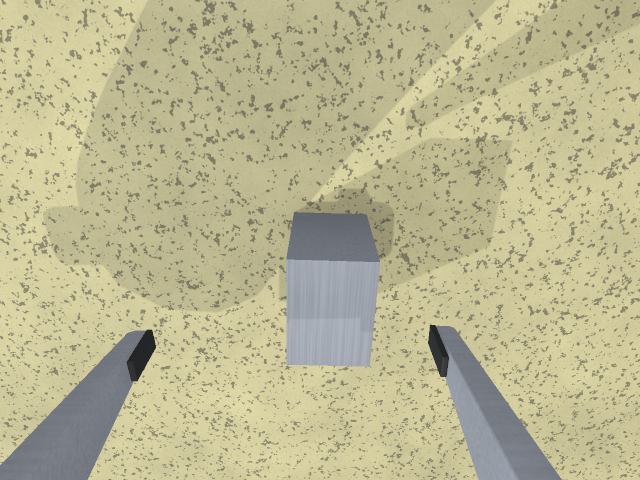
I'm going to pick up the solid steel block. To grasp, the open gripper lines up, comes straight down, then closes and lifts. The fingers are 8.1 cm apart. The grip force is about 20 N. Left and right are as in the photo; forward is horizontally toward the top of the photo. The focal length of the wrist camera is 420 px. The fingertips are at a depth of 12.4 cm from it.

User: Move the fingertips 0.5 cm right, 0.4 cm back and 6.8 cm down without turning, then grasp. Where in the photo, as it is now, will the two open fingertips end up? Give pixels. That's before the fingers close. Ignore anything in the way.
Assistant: (222, 249) and (403, 246)

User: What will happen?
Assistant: It's held firmly, and lifts cleanly.
